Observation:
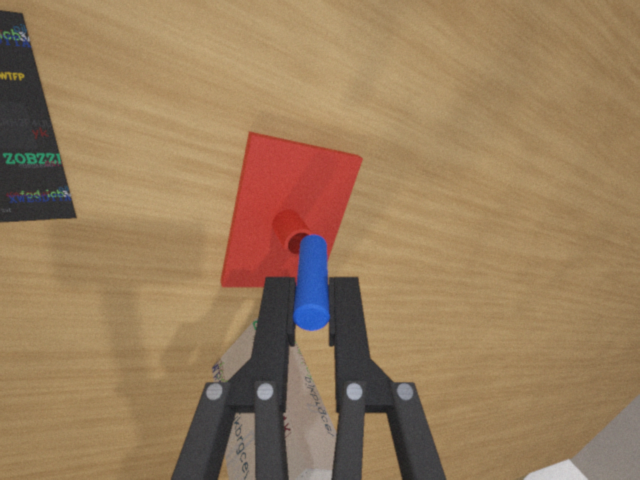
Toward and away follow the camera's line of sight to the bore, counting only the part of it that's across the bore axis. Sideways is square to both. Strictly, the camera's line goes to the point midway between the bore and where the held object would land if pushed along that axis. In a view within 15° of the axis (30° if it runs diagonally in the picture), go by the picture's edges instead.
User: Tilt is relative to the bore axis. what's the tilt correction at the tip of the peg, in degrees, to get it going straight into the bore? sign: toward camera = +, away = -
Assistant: +11.5°
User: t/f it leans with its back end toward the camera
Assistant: true
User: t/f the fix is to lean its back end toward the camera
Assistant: false
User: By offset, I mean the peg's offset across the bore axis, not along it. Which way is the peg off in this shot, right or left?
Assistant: It's off to the right.
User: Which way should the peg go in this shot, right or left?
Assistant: It should go left.
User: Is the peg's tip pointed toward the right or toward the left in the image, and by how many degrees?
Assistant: Toward the right, 18.8°
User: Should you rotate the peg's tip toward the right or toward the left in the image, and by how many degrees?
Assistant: Toward the left, 18.8°
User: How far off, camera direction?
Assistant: 4.2 mm too close to the camera.
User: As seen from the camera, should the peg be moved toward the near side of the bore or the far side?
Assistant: far
